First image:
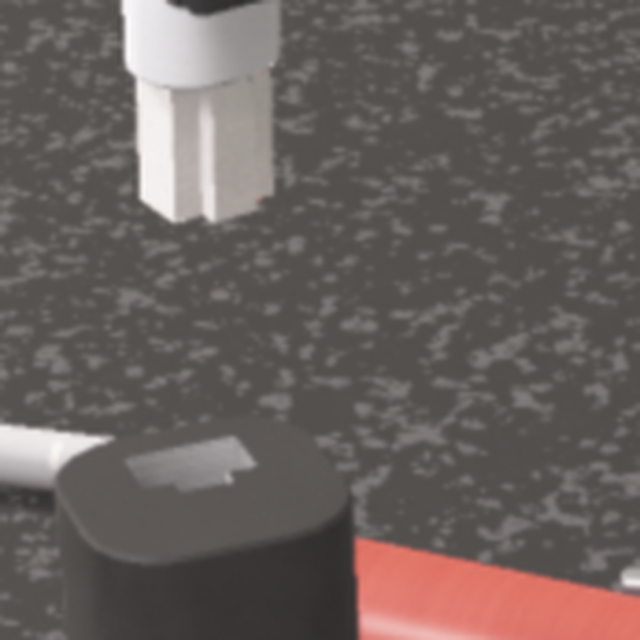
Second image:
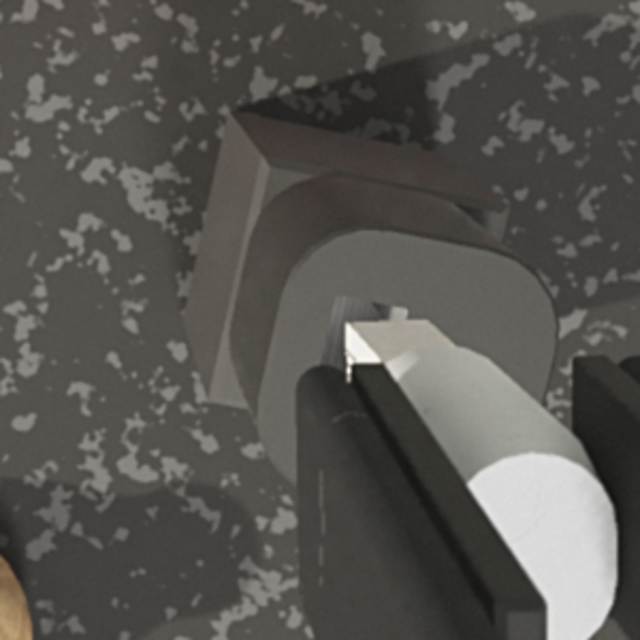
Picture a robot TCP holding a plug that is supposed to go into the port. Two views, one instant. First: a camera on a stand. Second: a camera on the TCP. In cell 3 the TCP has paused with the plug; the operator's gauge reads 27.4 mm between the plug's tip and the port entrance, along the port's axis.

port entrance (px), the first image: [189, 462]
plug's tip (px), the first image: [207, 198]
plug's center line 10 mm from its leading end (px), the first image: [204, 108]
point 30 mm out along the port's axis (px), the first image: [170, 196]
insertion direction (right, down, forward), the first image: [0.07, 0.91, 0.42]
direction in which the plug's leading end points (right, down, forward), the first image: [0.04, 0.89, 0.45]
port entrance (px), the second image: [358, 361]
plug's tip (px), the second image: [386, 389]
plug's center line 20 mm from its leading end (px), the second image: [454, 468]
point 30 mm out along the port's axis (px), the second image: [423, 464]
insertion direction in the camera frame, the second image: [0.01, -0.12, 0.99]
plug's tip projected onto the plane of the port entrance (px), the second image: [333, 307]
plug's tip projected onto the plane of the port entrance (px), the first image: [223, 438]
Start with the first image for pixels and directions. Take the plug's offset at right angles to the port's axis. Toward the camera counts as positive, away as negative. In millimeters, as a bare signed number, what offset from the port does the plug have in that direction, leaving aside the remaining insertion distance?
-4.8
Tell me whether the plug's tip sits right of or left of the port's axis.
right
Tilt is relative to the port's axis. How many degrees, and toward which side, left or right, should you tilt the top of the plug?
2 degrees, left
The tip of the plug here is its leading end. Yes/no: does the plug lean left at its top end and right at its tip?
no
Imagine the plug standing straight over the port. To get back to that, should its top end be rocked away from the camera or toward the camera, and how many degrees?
Away from the camera, 2 degrees.
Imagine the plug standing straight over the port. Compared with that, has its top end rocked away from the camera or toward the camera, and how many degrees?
Toward the camera, 2 degrees.
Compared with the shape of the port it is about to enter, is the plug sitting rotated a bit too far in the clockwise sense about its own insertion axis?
No
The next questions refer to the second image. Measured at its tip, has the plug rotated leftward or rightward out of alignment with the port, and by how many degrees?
Leftward, 3°
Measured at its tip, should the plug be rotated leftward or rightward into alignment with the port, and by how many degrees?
Rightward, 3°
